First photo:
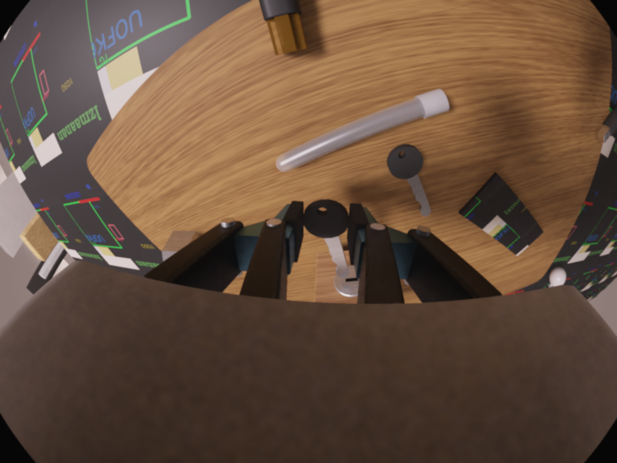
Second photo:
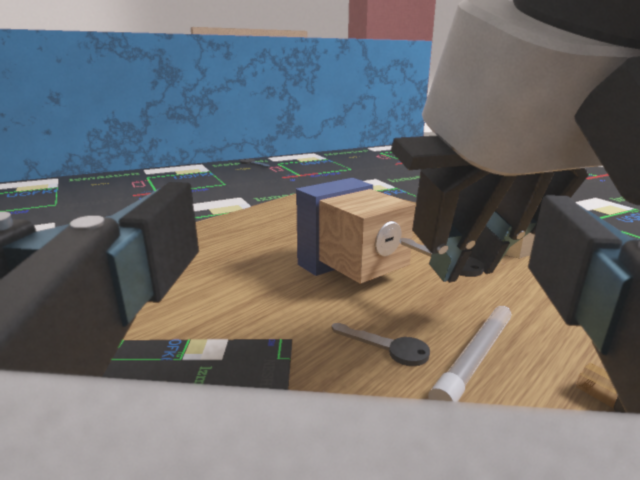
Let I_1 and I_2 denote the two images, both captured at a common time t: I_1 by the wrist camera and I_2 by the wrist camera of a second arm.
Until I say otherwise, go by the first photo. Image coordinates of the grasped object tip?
(343, 276)

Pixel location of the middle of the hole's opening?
(351, 279)

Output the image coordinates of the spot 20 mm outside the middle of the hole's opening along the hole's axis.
(348, 258)

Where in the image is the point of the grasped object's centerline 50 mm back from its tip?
(320, 202)

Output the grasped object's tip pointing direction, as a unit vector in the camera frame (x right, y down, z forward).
[0.28, 0.71, 0.65]

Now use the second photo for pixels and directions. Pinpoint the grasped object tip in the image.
(400, 239)

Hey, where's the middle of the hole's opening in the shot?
(389, 239)

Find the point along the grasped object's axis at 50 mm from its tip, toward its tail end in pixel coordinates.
(480, 272)

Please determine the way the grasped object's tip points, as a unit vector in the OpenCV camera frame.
[-0.66, -0.32, 0.68]

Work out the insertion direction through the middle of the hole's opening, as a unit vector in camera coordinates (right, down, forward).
[-0.61, -0.31, 0.73]

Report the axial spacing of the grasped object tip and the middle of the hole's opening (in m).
0.005 m

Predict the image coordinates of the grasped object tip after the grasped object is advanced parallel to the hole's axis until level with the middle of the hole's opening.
(394, 236)

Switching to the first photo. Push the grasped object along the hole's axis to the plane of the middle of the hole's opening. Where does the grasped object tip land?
(344, 281)

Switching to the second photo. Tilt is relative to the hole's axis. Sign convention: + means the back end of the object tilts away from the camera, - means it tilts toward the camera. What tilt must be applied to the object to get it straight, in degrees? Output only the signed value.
-4

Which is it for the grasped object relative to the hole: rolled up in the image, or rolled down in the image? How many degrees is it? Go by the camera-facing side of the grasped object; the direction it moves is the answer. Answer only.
Up, 2°

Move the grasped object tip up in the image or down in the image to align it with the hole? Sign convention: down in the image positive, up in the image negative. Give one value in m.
0.002

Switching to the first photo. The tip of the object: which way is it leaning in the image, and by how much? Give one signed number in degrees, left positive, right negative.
-3°

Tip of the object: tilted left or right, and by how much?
Right by 3°
